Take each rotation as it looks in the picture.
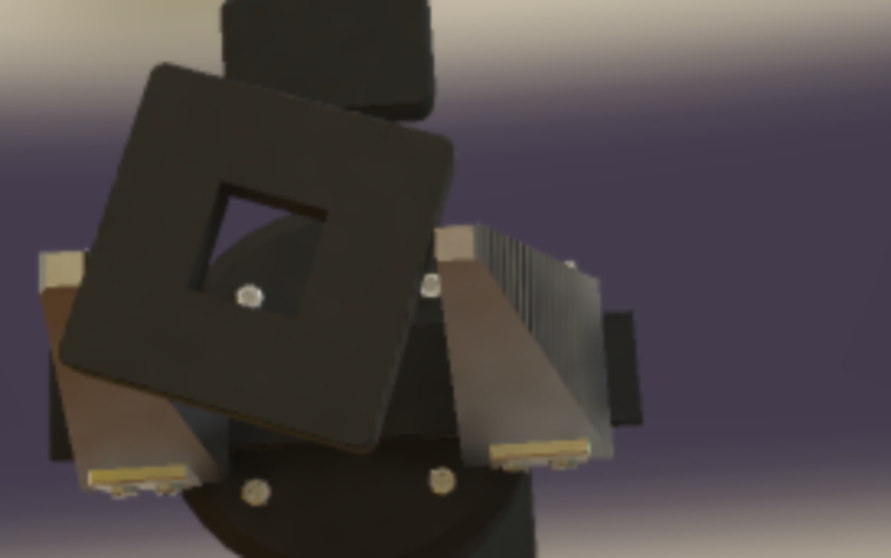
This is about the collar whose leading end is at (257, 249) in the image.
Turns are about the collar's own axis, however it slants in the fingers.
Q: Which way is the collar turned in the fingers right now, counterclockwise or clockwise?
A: clockwise
